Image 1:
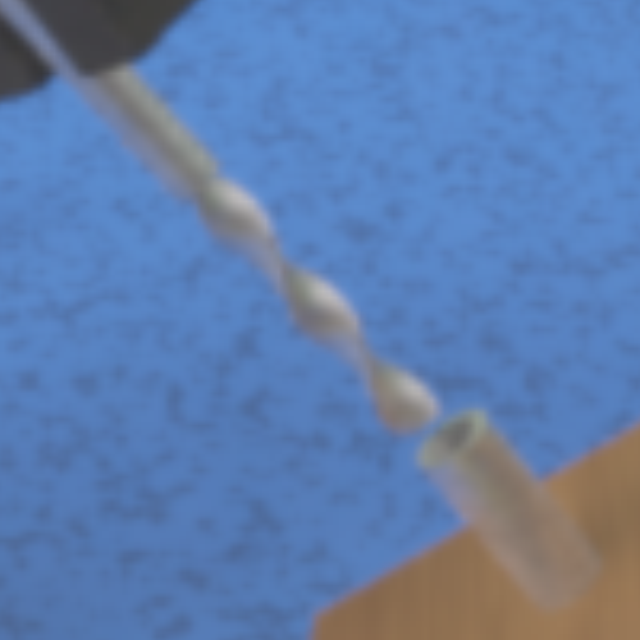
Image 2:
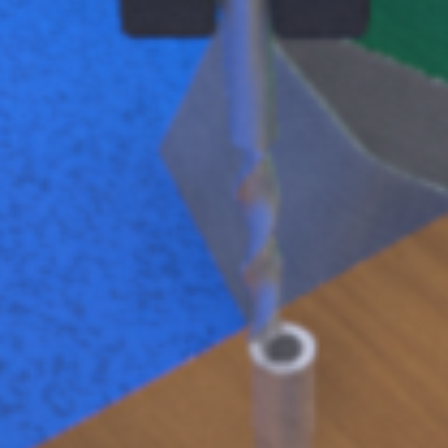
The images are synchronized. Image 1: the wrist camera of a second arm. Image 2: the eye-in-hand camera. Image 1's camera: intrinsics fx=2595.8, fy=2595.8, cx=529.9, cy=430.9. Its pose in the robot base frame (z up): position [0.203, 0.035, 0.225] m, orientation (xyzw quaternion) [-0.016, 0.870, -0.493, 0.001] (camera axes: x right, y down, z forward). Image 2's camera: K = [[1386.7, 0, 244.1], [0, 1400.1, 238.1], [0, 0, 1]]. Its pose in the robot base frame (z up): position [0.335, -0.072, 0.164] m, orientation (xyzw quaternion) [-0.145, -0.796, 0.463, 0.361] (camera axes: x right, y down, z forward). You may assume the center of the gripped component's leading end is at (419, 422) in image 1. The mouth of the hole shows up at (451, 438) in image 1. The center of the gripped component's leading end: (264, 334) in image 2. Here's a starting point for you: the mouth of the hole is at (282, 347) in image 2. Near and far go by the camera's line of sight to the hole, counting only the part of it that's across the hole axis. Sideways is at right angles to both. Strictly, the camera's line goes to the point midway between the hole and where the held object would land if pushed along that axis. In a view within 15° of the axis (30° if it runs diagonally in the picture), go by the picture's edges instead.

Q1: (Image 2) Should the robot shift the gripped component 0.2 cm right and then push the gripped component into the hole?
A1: Not yet. Tilt the gripped component's rear end 2 deg to the far side, pivoting on its leading end. Then make that move, and push it straight in.
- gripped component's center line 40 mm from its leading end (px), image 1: (125, 102)
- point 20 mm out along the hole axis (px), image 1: (319, 277)
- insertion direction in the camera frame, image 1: [0.56, 0.70, 0.44]
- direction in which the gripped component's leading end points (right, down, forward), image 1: [0.60, 0.67, 0.44]
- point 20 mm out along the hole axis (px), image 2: (281, 221)
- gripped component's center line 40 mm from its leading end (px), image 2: (249, 61)
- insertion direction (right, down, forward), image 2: [0.02, 0.73, 0.68]
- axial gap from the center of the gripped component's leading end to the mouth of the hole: 0.2 cm
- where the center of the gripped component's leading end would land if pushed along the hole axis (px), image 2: (265, 349)
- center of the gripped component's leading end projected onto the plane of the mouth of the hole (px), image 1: (435, 442)
